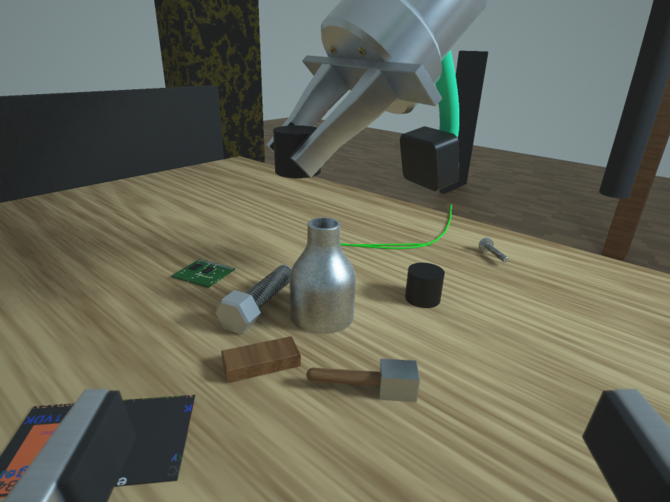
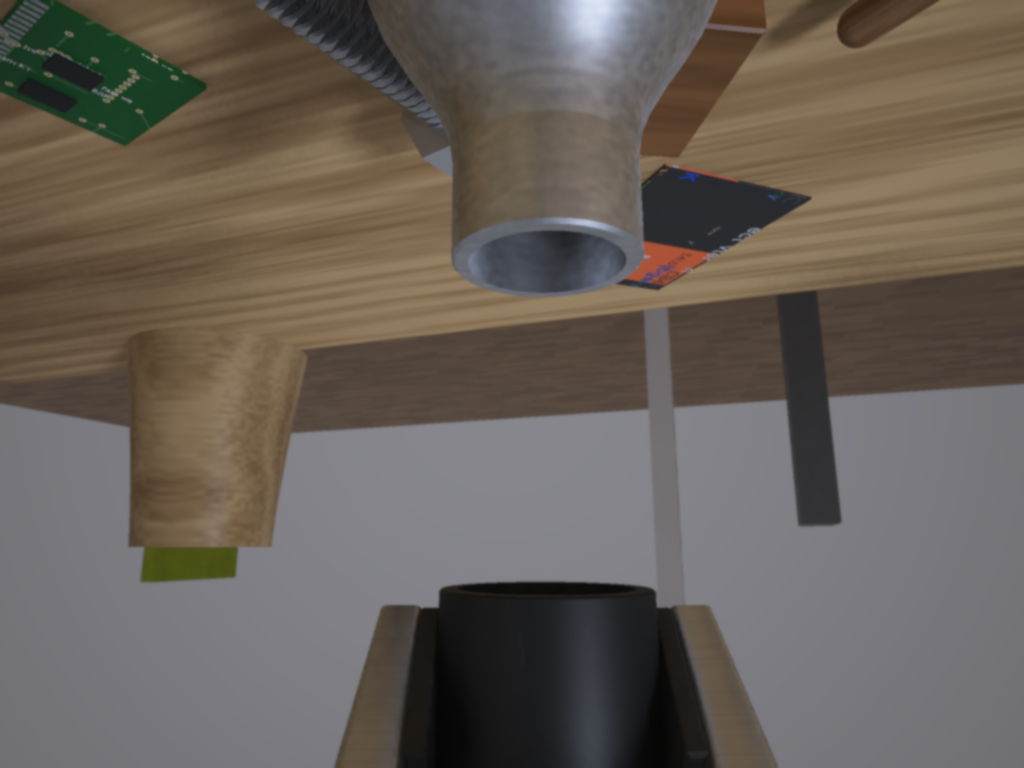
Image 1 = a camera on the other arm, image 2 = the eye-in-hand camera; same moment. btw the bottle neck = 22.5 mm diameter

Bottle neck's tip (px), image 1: (323, 223)
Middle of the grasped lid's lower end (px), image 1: (298, 172)
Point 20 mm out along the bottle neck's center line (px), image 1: (324, 195)
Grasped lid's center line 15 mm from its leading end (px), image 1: (297, 147)
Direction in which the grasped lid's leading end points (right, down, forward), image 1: [-0.02, 0.90, 0.43]
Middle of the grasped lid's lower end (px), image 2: (546, 588)
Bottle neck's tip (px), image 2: (546, 265)
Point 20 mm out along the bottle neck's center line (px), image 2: (549, 433)
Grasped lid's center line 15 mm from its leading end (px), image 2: (548, 710)
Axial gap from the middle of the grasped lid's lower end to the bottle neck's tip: 37.6 mm
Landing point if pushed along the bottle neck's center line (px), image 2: (542, 317)
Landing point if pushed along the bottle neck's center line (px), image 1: (298, 228)

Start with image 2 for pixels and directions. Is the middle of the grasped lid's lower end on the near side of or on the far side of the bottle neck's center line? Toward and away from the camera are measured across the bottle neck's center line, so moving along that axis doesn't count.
Far side

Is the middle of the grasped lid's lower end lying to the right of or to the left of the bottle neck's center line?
Left

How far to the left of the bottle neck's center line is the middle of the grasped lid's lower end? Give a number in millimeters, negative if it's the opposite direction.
0.6

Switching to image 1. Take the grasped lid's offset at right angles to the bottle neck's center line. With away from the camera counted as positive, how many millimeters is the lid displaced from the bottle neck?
-9.0 mm

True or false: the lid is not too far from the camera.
True
